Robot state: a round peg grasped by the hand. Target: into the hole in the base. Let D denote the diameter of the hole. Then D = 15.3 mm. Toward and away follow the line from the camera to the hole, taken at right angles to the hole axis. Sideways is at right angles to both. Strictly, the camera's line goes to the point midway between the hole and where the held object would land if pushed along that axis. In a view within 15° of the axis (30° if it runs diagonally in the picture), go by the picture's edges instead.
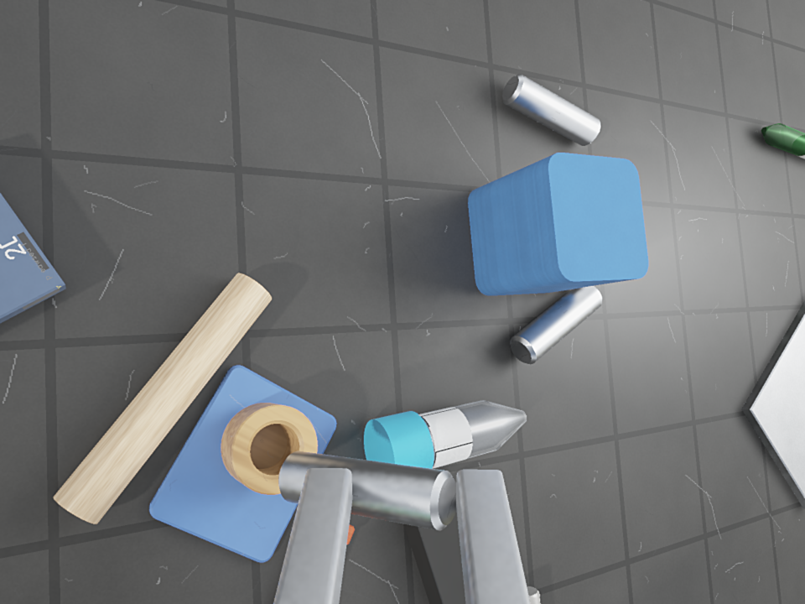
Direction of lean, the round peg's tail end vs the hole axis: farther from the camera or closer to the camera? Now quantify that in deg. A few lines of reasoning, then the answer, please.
If it were straight, the round peg would be seen about 21° from end-on
It's seen about 51° from end-on
Its tail end leans 51 - 21 = 30° farther from the camera, so its tip points closer to the camera
Final answer: Farther, 30 deg

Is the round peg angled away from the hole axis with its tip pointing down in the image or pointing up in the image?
Down
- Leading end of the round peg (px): [291, 475]
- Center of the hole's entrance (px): [276, 449]
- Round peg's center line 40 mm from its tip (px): [419, 496]
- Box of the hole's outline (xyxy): [251, 423, 300, 475]
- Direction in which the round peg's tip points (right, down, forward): [-0.87, 0.02, 0.49]
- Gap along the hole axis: 16.6 mm
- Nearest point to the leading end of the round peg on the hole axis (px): [293, 457]
